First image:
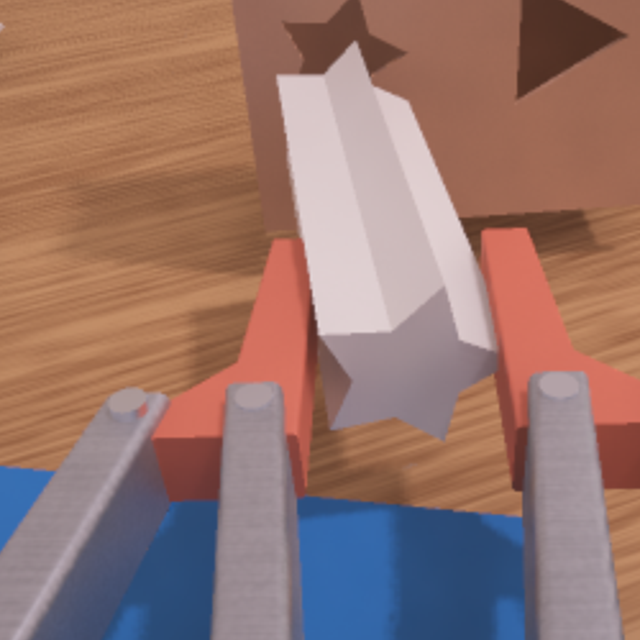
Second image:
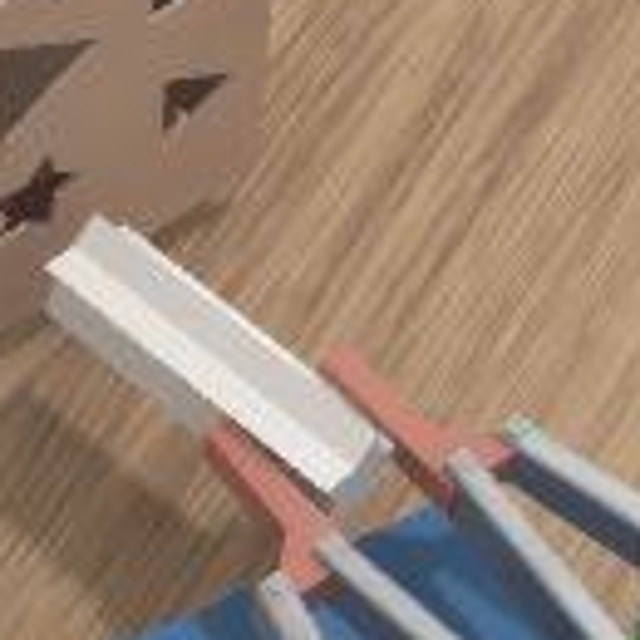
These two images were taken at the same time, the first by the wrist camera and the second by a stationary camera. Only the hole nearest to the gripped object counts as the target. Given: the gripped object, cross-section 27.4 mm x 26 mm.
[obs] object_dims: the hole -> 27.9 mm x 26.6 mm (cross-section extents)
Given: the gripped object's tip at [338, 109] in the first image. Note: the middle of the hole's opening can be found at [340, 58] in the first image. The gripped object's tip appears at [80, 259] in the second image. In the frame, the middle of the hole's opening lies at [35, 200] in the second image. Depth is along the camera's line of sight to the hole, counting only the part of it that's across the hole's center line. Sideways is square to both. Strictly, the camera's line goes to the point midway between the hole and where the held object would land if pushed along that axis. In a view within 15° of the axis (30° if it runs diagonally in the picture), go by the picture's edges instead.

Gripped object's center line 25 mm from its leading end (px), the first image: [354, 166]
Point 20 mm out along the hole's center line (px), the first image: [342, 95]
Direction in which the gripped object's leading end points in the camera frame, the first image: [-0.12, -0.64, 0.76]
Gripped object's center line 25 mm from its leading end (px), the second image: [160, 323]
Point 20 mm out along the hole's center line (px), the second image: [90, 253]
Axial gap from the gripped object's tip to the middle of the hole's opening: 18 mm
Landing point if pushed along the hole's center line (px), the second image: [31, 213]
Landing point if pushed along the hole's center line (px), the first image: [337, 76]

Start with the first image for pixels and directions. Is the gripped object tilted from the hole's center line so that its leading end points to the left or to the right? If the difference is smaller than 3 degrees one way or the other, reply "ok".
Left

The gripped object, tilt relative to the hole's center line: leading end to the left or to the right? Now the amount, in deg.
Left, 5.8 degrees

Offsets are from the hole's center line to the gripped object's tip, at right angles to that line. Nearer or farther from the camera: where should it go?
nearer

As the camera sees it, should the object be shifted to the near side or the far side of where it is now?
the near side

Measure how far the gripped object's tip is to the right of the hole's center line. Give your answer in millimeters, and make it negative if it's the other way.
-1

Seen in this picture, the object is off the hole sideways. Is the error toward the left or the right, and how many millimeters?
Toward the left, 1 mm

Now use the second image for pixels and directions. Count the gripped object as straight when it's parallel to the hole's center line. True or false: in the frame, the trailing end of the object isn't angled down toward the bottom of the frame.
True

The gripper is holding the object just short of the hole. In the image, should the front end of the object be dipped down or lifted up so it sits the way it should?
up
